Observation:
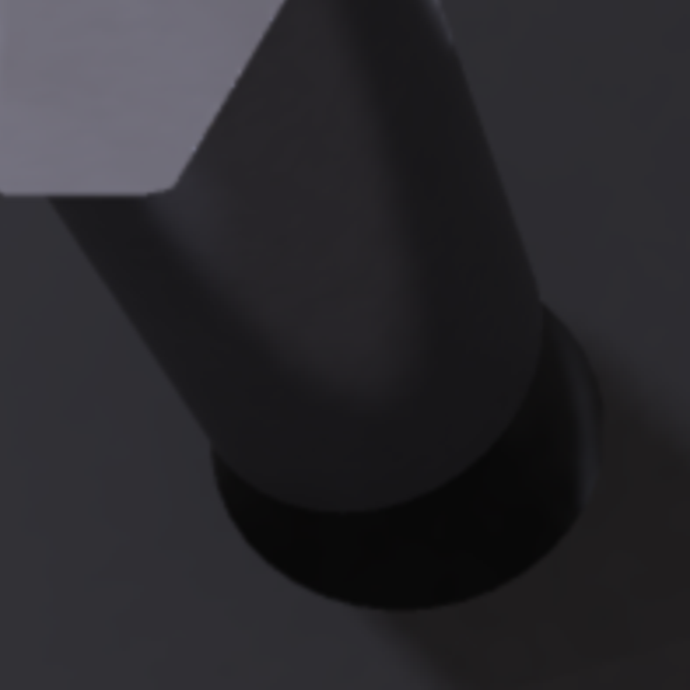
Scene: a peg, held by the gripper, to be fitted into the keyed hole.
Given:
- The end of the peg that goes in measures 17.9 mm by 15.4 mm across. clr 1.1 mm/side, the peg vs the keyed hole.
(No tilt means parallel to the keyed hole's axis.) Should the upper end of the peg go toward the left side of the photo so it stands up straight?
No
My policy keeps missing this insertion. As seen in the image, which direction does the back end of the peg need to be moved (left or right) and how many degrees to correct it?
Right, 13 degrees
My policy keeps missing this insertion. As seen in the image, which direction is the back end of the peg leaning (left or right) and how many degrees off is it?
Left, 13 degrees
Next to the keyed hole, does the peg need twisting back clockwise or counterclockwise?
counterclockwise
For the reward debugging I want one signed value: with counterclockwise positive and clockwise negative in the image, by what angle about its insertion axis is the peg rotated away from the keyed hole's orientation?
-13°
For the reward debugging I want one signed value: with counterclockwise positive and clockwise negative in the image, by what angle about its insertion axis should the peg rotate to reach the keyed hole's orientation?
13°
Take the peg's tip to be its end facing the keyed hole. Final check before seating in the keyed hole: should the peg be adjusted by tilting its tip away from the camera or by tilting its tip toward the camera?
It should be adjusted by tilting its tip 4° toward the camera.
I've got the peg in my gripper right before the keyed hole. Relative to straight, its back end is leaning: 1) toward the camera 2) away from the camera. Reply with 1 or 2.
1
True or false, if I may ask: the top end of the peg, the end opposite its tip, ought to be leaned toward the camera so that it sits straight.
False
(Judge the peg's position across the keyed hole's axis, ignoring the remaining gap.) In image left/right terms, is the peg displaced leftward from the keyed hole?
Yes
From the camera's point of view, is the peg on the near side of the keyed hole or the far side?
The far side.
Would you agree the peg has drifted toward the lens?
No
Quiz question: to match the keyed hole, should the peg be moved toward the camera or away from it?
Toward it
